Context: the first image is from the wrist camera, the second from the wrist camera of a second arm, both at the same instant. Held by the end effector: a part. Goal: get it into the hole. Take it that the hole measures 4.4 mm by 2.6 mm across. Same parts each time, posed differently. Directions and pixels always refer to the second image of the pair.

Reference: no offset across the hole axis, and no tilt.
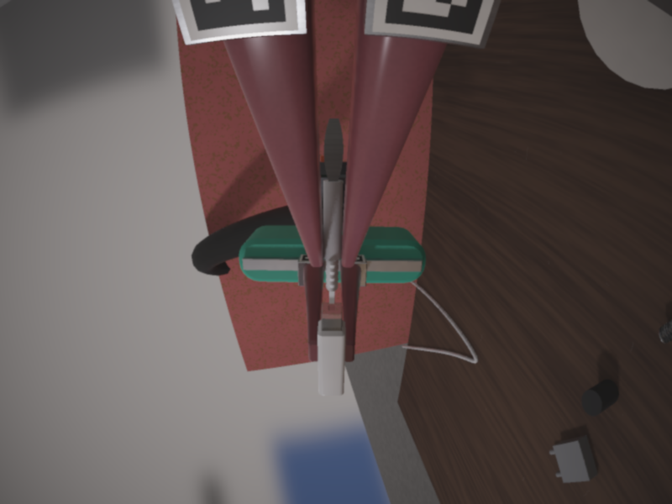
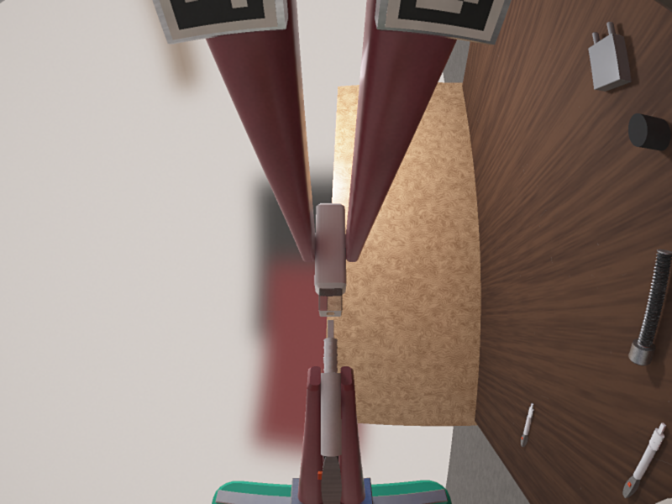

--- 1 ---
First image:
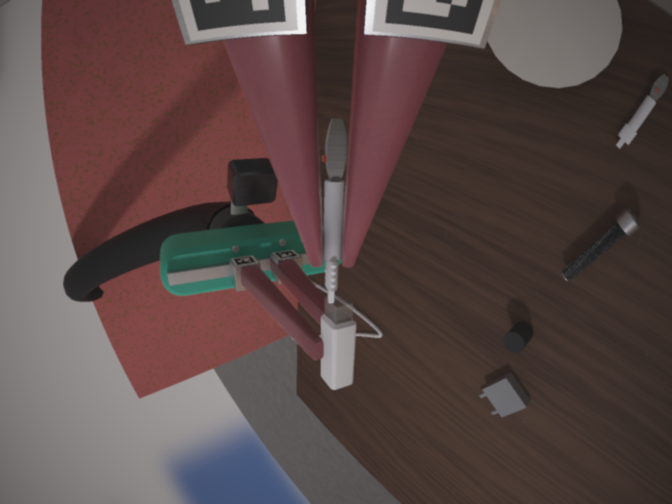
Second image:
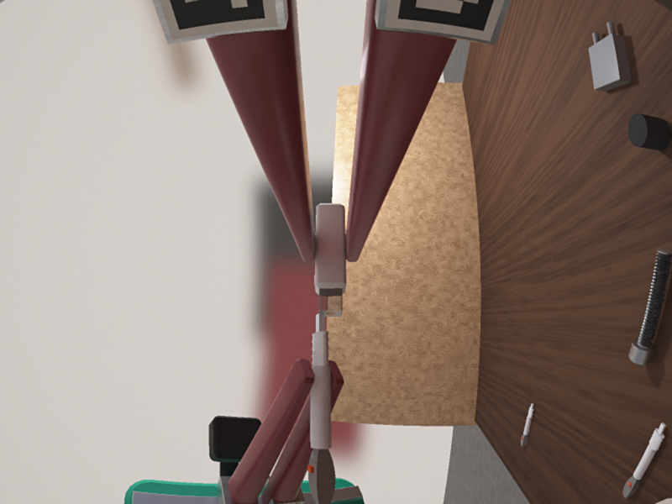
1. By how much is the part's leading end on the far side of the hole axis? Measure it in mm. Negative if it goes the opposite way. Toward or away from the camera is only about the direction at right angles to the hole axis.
0.2
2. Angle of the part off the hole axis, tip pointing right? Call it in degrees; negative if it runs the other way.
0
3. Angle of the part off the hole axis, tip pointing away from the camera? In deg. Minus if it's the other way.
-1
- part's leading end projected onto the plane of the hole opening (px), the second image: (320,313)
